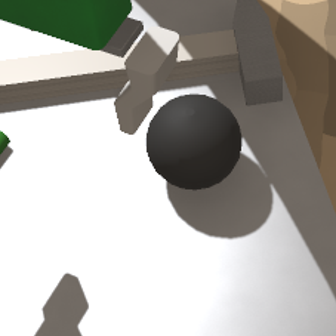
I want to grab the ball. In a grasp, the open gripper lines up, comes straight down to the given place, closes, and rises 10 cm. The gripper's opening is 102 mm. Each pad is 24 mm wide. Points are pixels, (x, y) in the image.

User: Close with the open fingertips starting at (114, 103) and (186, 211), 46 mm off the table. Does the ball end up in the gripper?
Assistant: No.
